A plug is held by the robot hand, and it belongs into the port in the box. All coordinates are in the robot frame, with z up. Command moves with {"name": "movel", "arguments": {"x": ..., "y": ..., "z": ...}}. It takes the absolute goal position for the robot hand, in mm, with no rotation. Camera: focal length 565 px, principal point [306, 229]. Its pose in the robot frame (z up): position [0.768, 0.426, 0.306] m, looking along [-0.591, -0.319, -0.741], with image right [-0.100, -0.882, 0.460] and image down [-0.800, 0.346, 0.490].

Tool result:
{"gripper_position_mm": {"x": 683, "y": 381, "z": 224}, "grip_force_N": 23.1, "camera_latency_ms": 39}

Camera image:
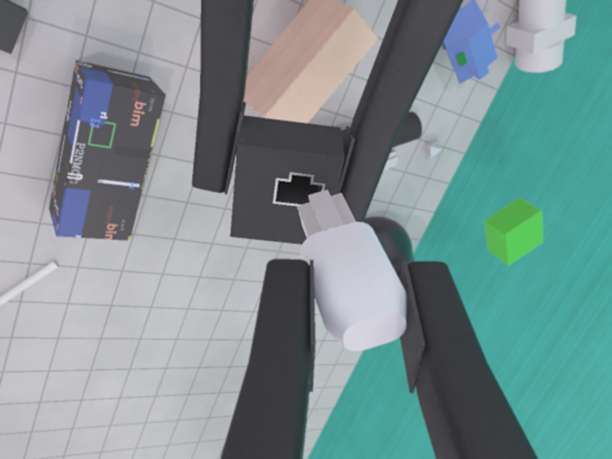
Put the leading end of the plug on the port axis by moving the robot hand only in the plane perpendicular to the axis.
{"name": "movel", "arguments": {"x": 684, "y": 386, "z": 221}}
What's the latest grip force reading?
23.1 N
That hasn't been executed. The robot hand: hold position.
{"name": "movel", "arguments": {"x": 683, "y": 381, "z": 224}}
